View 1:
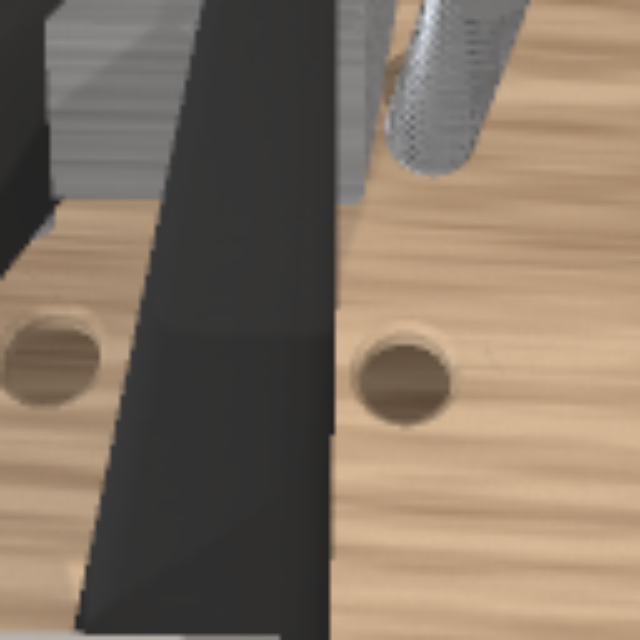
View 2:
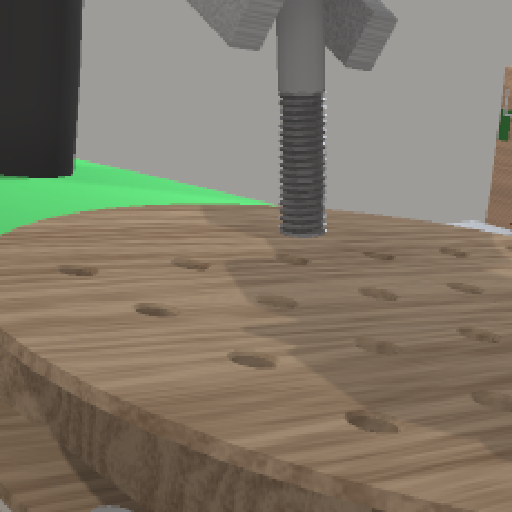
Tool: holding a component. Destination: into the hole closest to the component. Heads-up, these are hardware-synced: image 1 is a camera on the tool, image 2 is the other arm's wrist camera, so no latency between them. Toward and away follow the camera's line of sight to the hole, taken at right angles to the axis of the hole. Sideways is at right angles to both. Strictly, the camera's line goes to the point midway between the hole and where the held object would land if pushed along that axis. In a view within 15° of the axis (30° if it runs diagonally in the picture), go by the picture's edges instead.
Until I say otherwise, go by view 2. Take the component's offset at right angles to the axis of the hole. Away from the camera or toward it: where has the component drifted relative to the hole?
Toward it

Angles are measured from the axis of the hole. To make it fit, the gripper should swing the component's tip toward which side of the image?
Left

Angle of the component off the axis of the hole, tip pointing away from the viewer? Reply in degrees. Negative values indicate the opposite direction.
4
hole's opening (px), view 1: [406, 372]
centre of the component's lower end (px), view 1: [429, 136]
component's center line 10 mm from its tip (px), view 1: [451, 72]
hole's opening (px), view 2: [254, 359]
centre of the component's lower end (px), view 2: [302, 232]
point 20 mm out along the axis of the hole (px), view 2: [269, 248]
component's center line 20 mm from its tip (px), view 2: [302, 112]
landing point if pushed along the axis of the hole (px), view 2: [282, 374]
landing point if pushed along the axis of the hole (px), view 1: [416, 286]

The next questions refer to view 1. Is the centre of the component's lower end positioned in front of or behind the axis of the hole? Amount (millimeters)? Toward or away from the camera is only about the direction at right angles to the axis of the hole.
8.4 mm behind
